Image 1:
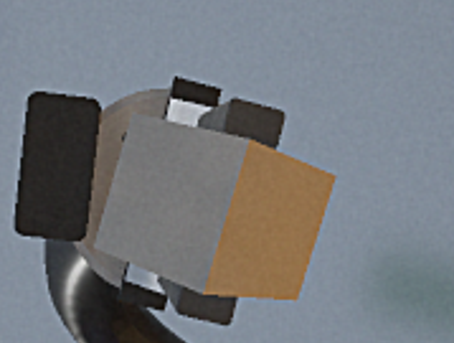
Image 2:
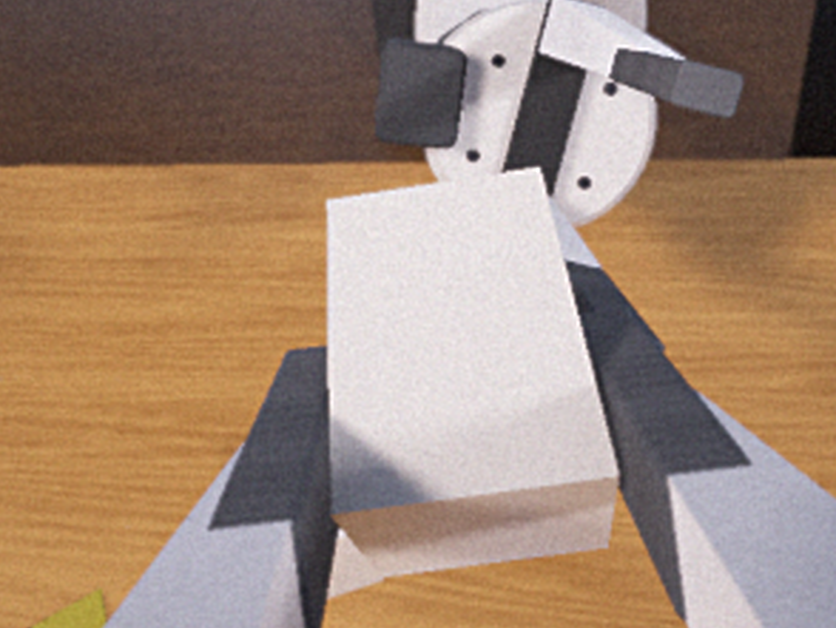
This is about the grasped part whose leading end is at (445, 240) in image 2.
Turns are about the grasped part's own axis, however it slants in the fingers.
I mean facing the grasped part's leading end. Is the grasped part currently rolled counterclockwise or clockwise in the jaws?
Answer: clockwise
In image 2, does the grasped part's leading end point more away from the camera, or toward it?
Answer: away
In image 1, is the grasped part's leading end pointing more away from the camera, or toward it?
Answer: toward
